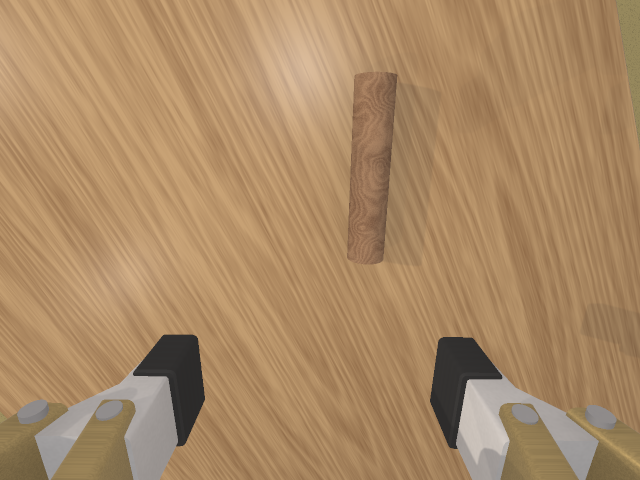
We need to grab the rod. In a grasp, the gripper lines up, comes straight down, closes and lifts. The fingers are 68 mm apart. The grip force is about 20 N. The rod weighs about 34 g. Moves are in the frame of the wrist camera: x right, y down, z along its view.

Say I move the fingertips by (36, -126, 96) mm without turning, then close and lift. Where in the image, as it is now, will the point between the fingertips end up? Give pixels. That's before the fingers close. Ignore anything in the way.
(379, 91)

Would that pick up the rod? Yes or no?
Yes
